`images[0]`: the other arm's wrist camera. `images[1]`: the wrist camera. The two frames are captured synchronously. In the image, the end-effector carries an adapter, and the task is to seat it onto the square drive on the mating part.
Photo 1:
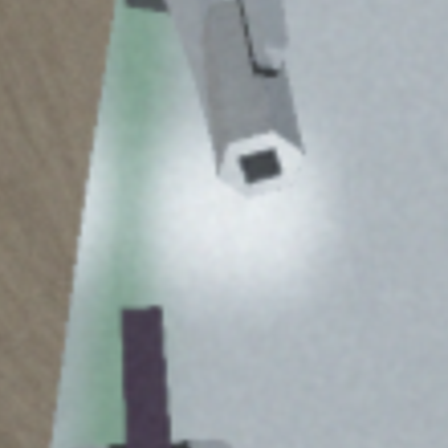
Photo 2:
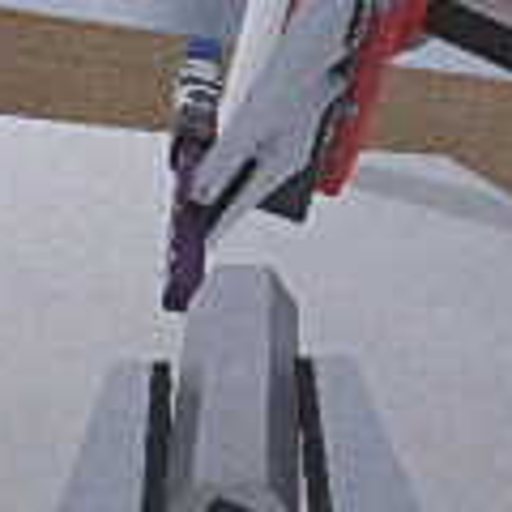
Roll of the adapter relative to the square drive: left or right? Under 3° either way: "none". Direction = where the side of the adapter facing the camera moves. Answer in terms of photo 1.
left

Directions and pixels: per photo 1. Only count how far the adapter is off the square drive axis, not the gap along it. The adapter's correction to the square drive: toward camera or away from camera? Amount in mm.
Away from camera, 3.9 mm.

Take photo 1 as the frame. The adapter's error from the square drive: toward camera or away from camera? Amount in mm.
Toward camera, 3.9 mm.

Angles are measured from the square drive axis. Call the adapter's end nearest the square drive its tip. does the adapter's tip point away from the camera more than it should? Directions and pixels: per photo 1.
no

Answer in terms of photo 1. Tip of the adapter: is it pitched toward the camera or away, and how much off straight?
Toward, 3°
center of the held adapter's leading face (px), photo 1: (260, 166)
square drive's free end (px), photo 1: (142, 319)
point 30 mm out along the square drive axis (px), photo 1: (135, 183)
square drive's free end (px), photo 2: (182, 299)
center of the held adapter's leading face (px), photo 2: (243, 302)
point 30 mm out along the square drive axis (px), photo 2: (175, 414)
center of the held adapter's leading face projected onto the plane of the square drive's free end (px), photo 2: (241, 206)
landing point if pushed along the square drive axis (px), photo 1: (282, 288)

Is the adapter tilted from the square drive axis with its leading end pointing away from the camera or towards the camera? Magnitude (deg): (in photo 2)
away, 2°

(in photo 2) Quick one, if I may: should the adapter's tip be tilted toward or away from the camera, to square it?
Toward
